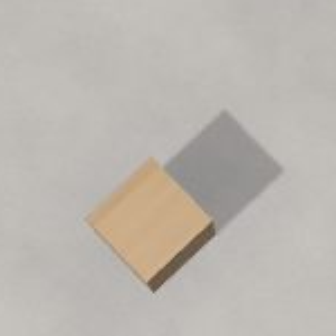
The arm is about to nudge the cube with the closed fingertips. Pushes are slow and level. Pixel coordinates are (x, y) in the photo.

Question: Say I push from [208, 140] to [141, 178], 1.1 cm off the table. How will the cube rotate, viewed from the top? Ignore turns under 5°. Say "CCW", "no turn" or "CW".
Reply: CCW
